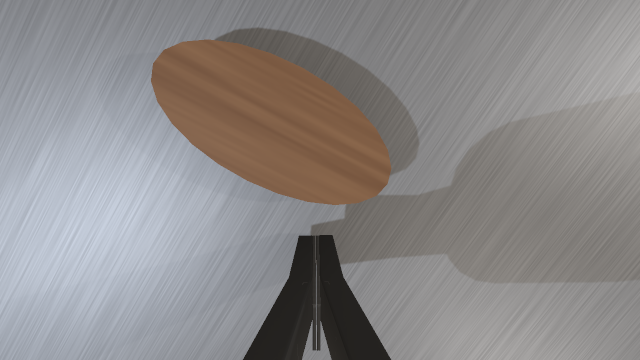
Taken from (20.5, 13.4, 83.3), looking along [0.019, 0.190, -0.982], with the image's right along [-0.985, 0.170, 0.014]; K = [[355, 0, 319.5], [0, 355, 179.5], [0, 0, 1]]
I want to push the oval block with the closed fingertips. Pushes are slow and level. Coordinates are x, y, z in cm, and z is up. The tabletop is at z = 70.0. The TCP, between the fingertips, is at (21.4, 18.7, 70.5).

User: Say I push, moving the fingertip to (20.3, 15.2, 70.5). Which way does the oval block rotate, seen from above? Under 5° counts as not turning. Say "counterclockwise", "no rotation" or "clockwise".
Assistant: counterclockwise
